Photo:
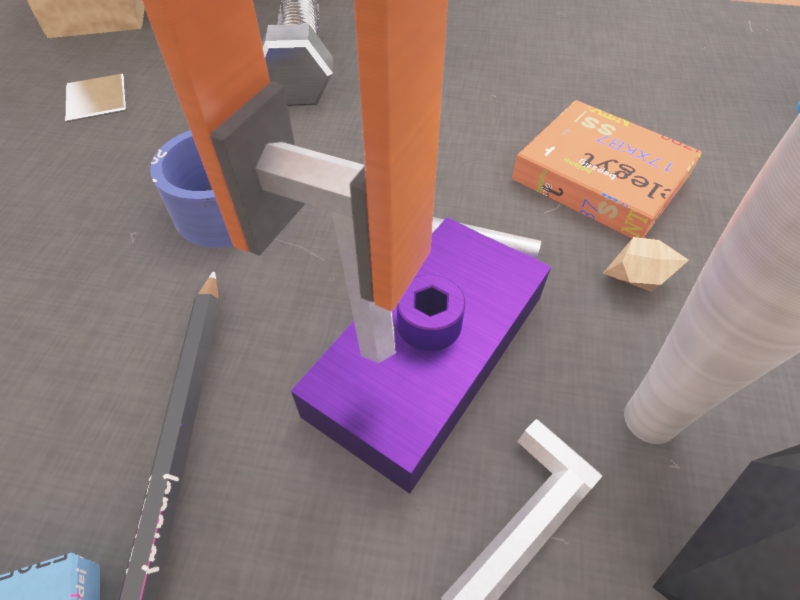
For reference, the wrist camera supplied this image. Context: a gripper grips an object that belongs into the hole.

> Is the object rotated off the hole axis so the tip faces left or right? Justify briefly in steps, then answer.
Tip at (378, 347)
30 mm back along its center line: (360, 236)
If it were straight, that would be at (371, 241)
The difference has a component of 11.2 px left
At about 6.73 px/mm, that's 11.2 / 6.73 = 1.7 mm
Its top leans asin(1.7 / 30) = 3° that way, so its tip points right
Answer: right

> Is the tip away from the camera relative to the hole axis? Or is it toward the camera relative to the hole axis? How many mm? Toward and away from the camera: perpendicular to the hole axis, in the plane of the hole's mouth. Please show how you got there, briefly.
Tip at (378, 347), hole at (431, 300)
Gap along the axis ≈ 7.1 mm
Pushed straight in, it lands at (379, 365)
Its miss has a component of 66.4 px toward the camera
Scale that way ≈ 3.94 px/mm
Offset = 66.4 / 3.94 = 16.9 mm
Answer: 16.9 mm toward

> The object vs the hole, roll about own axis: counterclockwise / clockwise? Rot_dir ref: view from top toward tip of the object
counterclockwise

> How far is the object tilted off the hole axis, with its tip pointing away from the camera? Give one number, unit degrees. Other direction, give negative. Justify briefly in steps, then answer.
If it were straight, the object would be seen about 31° from end-on
It's seen about 34° from end-on
Its top leans 34 - 31 = 3° away from the camera, so its tip points toward the camera
Answer: -3
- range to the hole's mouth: 11.9 cm
